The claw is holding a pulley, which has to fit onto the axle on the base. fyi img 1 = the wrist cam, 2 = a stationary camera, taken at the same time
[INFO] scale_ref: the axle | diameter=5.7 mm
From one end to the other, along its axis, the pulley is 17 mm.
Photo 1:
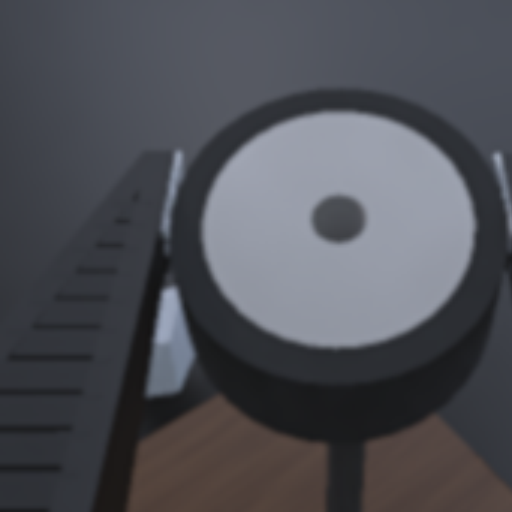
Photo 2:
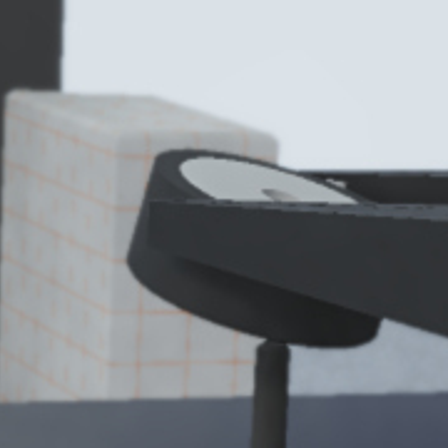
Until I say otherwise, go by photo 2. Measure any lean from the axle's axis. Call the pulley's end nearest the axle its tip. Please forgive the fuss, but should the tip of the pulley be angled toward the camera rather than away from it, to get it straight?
Yes
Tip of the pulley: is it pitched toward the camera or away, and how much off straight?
Away, 7°
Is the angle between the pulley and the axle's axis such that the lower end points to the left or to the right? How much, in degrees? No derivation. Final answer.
Left, 13°
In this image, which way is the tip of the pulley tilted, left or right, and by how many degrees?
Left, 13 degrees
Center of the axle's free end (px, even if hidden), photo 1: (350, 345)
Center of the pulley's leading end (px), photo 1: (339, 289)
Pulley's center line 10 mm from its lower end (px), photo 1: (339, 250)
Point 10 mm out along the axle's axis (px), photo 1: (352, 293)
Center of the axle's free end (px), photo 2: (273, 343)
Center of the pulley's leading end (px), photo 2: (251, 299)
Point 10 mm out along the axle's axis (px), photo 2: (276, 281)
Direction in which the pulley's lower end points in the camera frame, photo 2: [-0.31, 0.90, 0.30]
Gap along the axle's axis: 0.0070 m
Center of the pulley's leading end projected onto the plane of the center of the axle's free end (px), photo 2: (249, 342)
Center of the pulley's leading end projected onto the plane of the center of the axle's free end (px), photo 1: (338, 325)
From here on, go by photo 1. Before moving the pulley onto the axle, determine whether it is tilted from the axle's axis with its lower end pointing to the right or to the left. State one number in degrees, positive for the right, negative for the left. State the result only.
1
